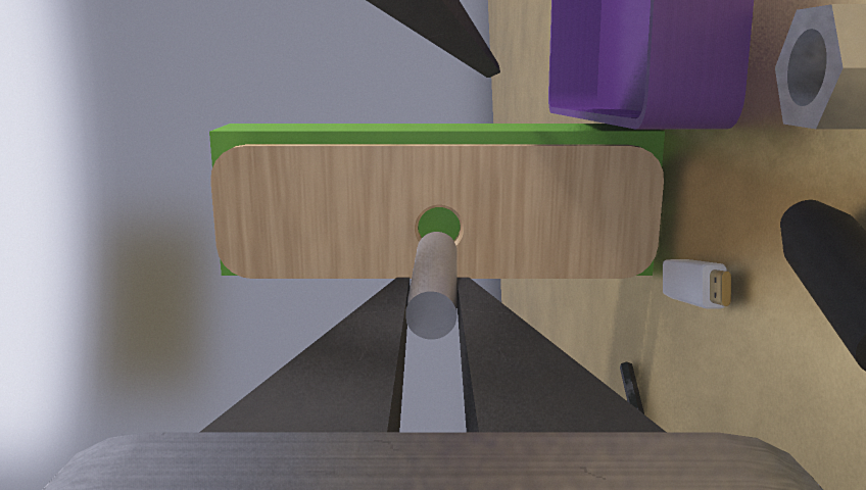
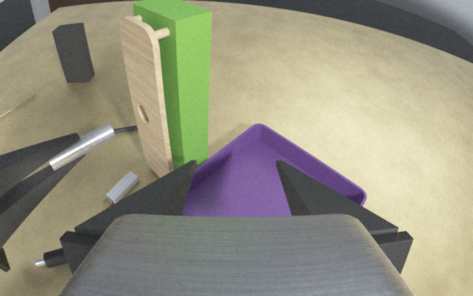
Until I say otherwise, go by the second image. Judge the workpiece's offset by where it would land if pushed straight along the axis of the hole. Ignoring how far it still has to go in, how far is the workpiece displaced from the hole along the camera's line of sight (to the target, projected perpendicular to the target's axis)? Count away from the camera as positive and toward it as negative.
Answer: -0.7 mm
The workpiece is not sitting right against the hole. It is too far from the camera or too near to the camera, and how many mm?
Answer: Too near to the camera, by 0.7 mm.
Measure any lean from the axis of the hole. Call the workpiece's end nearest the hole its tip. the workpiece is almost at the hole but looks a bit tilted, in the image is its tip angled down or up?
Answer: its tip is angled down.
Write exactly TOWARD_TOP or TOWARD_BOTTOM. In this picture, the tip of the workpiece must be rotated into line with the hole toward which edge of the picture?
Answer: TOWARD_TOP
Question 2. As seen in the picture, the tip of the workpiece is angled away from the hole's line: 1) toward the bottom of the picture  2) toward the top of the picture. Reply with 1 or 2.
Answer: 1
